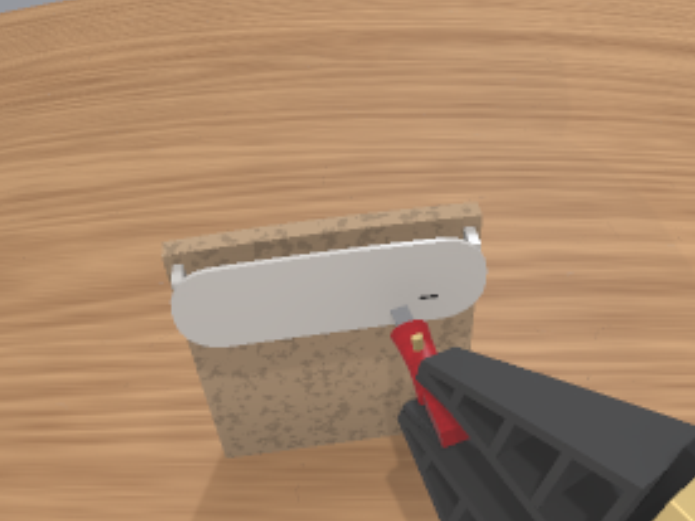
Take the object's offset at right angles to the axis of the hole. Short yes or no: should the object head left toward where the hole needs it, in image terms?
No
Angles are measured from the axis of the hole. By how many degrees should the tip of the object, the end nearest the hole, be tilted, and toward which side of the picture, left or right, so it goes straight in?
8° to the right
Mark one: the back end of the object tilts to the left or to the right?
right
